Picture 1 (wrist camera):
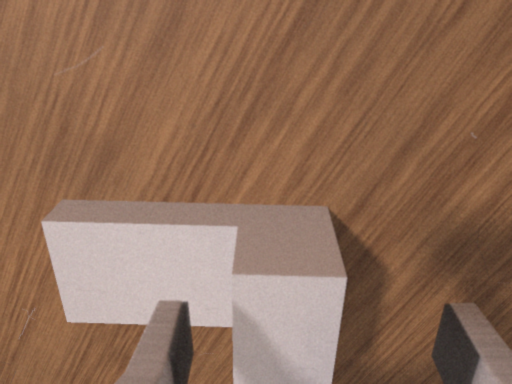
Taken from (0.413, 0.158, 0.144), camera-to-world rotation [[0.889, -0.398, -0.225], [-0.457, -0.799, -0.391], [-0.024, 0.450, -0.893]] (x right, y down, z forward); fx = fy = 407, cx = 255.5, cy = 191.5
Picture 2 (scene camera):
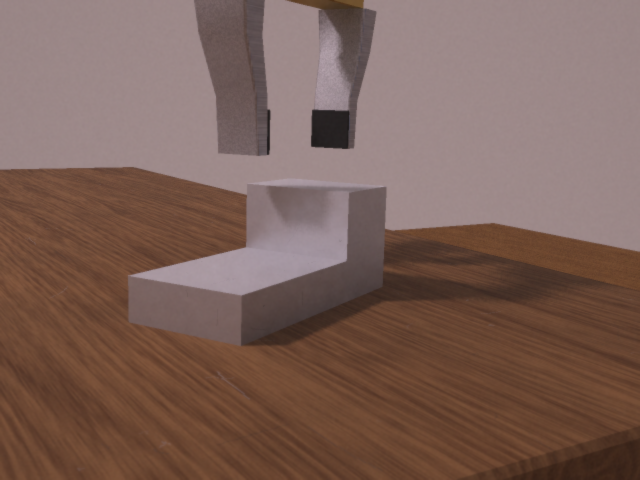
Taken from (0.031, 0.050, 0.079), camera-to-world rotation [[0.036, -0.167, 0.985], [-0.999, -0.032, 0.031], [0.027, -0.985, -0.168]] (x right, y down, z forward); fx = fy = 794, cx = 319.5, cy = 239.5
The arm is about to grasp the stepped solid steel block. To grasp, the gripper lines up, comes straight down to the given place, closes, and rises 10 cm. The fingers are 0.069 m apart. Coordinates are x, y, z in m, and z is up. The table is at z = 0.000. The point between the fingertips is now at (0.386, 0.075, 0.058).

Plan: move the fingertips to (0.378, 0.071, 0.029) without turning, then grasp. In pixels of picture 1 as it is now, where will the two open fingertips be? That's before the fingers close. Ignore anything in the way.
(189, 279) and (385, 280)

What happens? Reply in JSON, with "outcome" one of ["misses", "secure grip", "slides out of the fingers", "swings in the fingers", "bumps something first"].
{"outcome": "secure grip"}
